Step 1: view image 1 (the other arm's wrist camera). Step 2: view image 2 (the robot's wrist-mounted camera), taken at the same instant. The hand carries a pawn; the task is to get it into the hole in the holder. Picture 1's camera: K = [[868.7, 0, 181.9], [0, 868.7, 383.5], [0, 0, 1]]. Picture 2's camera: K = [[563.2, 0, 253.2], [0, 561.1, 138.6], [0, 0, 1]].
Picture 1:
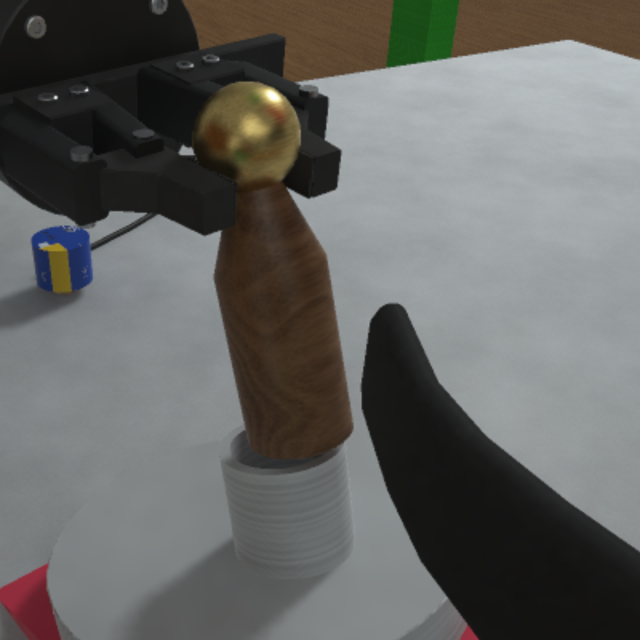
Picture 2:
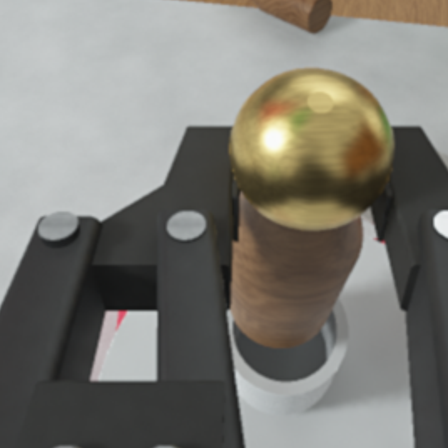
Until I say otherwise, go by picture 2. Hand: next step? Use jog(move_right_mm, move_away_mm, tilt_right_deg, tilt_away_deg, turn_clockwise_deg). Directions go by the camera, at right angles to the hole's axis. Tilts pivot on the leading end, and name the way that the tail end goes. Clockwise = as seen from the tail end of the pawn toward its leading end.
jog(2.0, -6.2, -2, 2, 0)
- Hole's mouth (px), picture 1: (281, 442)
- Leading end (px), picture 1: (300, 434)
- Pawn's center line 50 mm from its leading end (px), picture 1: (262, 227)
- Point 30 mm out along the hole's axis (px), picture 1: (265, 327)
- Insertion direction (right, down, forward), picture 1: [0.17, 0.90, 0.40]
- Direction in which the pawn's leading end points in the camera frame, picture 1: [0.21, 0.90, 0.38]
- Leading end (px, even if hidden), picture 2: (279, 295)
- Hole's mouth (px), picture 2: (284, 326)
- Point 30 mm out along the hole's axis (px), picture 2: (290, 282)
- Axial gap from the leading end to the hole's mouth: 3.9 mm
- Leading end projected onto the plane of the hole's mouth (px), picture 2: (279, 300)
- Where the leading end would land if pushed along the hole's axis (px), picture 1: (302, 448)

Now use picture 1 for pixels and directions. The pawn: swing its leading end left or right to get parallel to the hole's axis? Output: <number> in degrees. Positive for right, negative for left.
-3

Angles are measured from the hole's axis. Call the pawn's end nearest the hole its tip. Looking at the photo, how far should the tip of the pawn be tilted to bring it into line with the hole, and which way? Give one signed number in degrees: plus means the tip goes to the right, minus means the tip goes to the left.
-3°

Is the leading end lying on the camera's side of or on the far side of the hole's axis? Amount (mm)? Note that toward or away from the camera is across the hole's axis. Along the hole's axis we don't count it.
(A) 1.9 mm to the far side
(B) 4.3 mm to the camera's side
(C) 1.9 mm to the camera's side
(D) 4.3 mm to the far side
B

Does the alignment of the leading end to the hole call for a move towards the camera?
No
